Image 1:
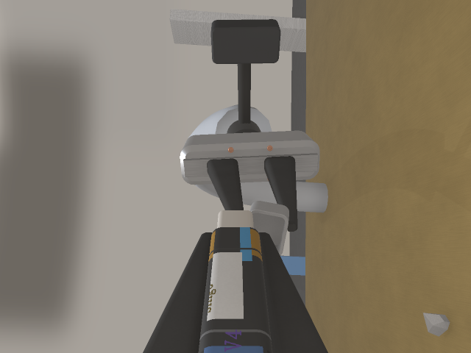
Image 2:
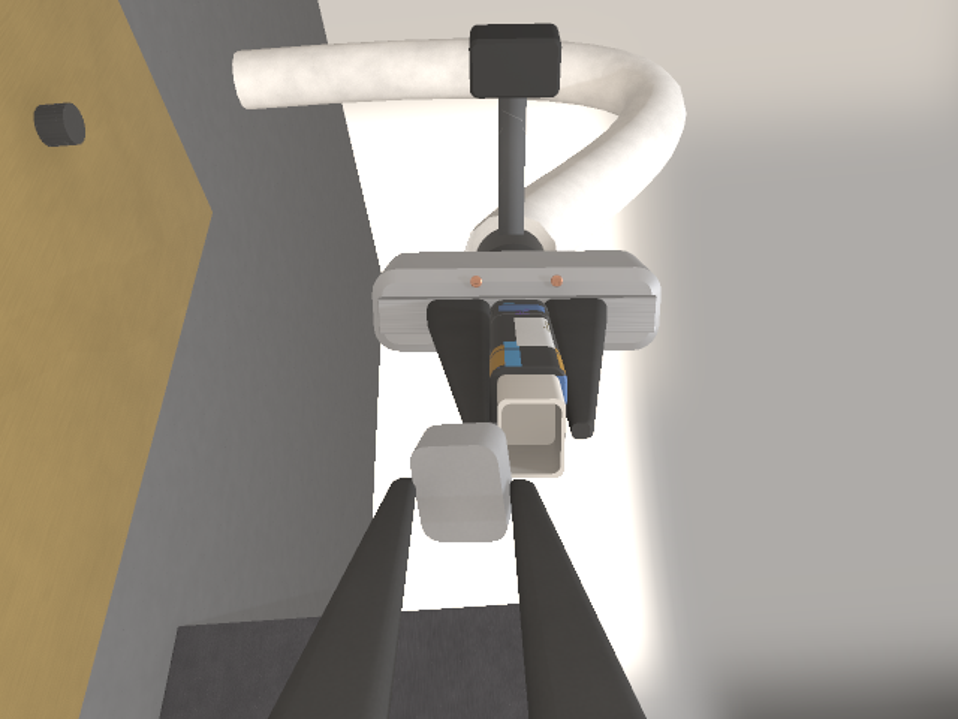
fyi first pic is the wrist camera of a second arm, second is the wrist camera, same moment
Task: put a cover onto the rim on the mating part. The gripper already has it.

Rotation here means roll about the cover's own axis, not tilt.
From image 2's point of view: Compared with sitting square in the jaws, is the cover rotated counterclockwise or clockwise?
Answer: Counterclockwise
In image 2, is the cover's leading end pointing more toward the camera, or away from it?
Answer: Away
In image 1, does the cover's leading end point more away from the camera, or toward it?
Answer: Toward
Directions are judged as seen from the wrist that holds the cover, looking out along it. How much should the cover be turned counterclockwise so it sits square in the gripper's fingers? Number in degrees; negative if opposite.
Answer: -9
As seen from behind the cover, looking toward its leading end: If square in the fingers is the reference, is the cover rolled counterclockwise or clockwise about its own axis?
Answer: Counterclockwise
